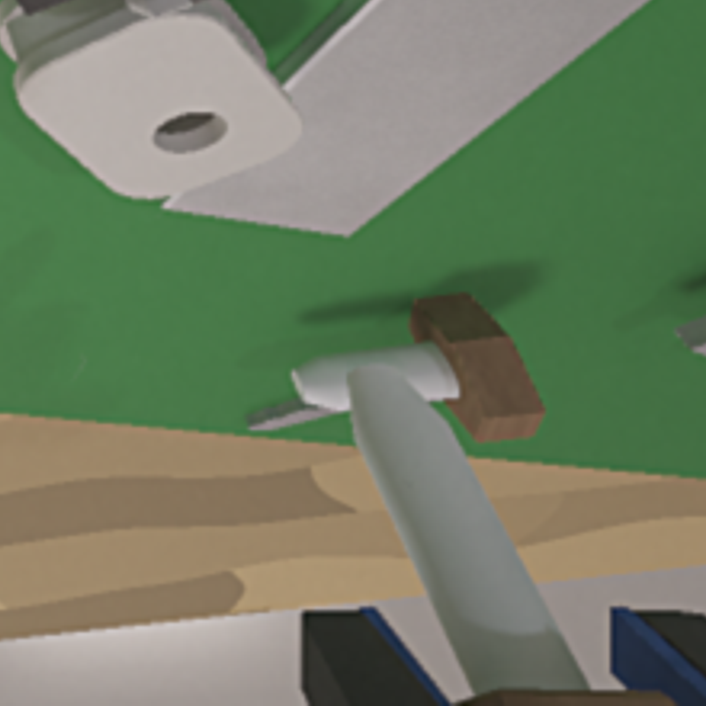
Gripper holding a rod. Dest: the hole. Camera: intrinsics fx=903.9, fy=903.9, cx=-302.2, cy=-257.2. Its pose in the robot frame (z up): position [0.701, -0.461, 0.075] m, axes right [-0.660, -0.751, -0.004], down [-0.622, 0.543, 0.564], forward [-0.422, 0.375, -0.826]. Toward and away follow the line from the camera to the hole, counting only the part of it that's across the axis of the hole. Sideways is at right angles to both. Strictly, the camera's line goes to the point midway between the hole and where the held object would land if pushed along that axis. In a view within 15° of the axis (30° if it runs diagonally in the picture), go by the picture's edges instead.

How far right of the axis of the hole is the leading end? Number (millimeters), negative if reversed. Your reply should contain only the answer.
7

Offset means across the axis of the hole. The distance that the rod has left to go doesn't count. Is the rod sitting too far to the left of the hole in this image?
No

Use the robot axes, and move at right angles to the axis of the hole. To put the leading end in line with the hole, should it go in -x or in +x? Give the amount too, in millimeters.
+x, 2 mm

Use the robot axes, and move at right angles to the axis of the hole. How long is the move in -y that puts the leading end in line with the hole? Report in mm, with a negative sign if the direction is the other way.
-6

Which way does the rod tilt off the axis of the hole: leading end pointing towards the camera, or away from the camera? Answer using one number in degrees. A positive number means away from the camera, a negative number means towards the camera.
3

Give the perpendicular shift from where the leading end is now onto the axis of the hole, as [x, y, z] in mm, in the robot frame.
[1.5, 6.5, 0.0]

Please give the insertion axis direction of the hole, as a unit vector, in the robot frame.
[0.00, 0.00, -1.00]

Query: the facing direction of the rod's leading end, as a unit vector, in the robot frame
[-0.05, -0.02, -1.00]

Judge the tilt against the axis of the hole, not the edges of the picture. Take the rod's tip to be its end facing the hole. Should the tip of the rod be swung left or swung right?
It should be swung left.

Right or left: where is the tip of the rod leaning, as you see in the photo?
right

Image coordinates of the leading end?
(372, 375)

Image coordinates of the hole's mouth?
(189, 133)

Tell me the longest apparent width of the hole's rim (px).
76 px

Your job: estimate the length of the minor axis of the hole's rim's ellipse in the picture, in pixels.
39 px

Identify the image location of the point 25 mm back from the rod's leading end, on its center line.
(522, 673)

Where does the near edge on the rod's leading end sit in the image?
(367, 365)

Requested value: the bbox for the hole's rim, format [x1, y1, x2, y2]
[152, 111, 227, 153]

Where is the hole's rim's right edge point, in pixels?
(226, 122)

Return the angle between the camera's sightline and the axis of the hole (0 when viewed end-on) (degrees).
61 degrees

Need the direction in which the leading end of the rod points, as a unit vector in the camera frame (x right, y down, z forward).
[0.06, -0.54, 0.84]

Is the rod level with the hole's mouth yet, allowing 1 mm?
no

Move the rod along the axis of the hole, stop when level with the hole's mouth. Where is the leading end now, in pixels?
(236, 120)
